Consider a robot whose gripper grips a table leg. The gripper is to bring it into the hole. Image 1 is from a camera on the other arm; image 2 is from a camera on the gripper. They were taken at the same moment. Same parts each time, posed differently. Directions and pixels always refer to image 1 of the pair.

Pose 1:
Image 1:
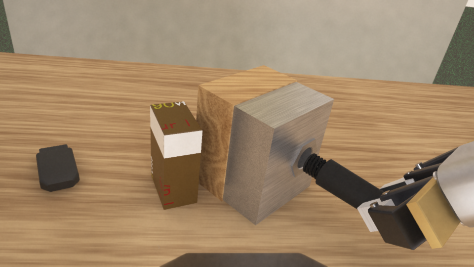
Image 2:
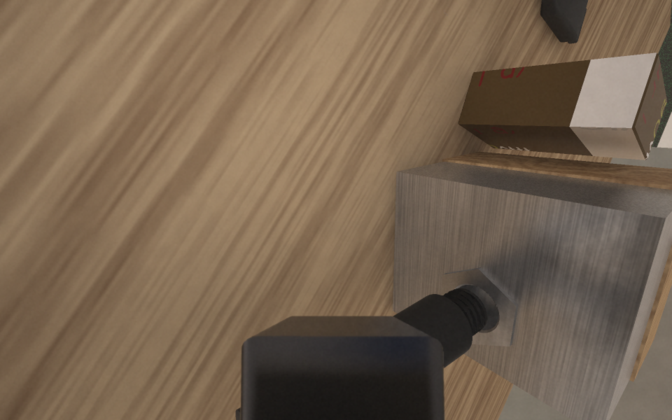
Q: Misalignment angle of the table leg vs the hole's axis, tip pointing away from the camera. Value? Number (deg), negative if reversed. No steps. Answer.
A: -2
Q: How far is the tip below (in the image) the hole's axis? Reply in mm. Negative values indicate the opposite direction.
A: 1
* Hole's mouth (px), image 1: [305, 158]
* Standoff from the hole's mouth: 4 mm

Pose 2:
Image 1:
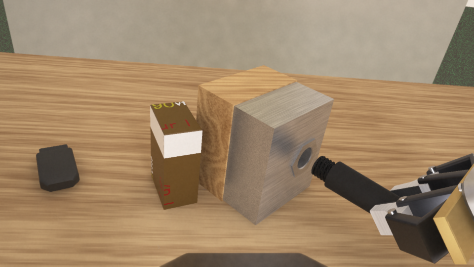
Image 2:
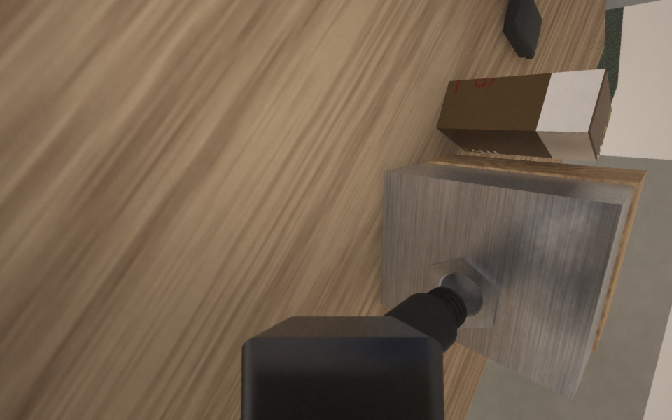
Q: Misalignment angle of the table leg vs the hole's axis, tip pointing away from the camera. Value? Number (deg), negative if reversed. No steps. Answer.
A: 0
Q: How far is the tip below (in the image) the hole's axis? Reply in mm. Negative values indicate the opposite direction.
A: 0
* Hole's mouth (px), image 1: [305, 158]
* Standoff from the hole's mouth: 10 mm

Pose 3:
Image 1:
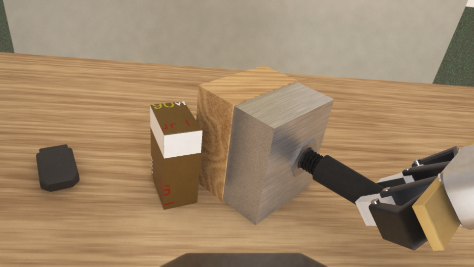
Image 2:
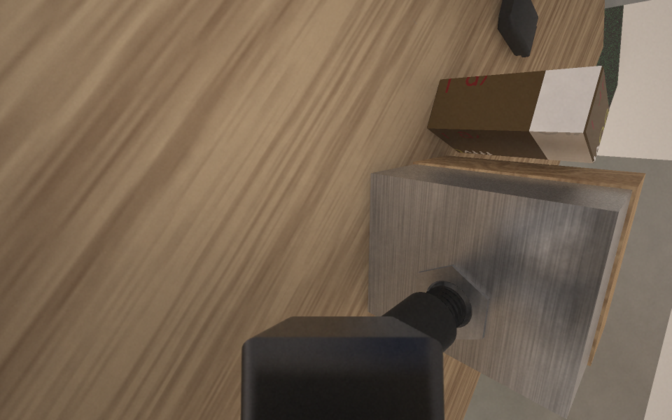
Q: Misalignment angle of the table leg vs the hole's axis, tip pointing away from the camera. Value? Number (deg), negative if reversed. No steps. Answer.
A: 0
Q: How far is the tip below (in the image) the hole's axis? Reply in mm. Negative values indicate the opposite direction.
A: 0
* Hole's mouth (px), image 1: [305, 158]
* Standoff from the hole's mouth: 1 mm
